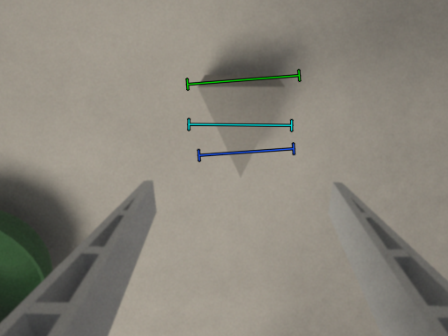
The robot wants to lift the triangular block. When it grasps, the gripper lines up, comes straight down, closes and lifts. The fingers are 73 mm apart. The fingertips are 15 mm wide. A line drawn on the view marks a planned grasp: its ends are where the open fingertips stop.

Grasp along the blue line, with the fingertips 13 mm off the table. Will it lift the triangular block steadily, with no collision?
Yes
